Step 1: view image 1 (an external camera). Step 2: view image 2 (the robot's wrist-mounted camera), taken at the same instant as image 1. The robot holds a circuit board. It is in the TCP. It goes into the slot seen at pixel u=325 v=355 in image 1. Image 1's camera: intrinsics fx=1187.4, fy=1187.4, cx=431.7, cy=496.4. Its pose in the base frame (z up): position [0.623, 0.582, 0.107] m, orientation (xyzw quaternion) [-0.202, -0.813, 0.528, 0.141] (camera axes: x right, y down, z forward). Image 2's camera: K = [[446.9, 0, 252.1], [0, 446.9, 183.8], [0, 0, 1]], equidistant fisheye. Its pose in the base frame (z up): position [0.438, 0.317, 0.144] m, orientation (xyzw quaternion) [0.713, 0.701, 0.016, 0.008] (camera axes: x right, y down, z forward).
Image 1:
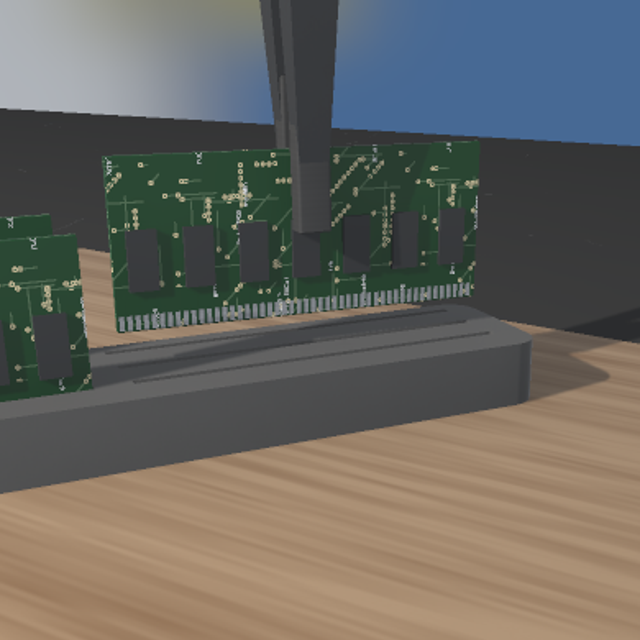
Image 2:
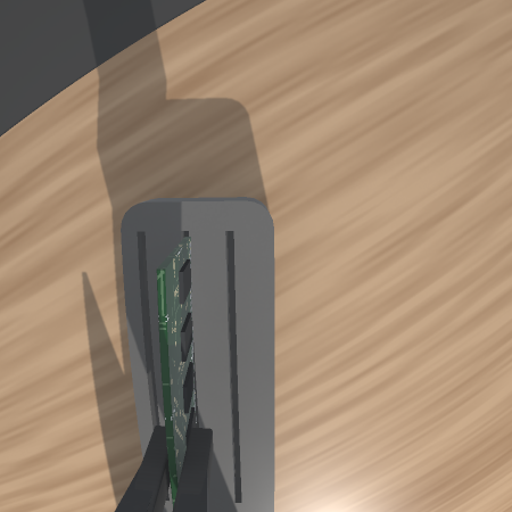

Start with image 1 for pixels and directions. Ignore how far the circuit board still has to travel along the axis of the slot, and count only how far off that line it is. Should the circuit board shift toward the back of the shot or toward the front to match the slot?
Toward the front
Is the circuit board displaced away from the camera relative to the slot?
Yes
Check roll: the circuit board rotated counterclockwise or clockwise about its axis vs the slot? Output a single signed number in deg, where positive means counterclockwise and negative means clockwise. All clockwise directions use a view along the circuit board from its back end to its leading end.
-1
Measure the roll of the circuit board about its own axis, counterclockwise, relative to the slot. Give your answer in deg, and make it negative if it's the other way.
-1
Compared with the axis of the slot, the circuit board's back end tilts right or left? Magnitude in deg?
Right, 1°
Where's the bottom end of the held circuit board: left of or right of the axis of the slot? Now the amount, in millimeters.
Left, 5 mm
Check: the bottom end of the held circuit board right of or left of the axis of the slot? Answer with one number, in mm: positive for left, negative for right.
5
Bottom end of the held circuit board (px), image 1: (306, 312)
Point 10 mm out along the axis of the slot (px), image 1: (324, 317)
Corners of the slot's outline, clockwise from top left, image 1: (139, 379), (484, 332), (488, 334), (142, 382)
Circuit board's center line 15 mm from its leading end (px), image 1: (305, 255)
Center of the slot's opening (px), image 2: (233, 387)
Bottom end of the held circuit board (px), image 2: (192, 399)
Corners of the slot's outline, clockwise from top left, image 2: (225, 237), (234, 237), (241, 499), (234, 499)
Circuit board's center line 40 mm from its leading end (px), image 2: (175, 483)
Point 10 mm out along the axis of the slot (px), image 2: (233, 403)
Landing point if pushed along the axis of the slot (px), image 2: (195, 387)
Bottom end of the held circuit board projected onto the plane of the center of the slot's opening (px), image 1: (307, 343)
